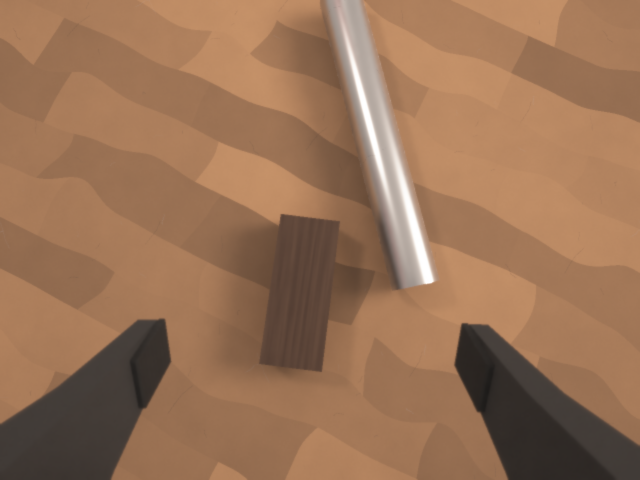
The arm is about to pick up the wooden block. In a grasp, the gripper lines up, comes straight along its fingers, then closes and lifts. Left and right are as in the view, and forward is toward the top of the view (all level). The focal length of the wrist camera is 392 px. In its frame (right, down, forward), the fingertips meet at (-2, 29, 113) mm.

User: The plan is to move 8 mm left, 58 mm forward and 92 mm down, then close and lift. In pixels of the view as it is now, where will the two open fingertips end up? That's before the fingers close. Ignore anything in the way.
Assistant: (222, 213) and (375, 216)

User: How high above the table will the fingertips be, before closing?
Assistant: 31 mm

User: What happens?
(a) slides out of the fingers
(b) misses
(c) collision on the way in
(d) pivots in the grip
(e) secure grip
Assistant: b

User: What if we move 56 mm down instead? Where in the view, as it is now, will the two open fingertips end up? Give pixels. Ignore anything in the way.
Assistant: (216, 328) and (410, 330)

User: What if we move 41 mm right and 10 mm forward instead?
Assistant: (313, 303) and (594, 308)
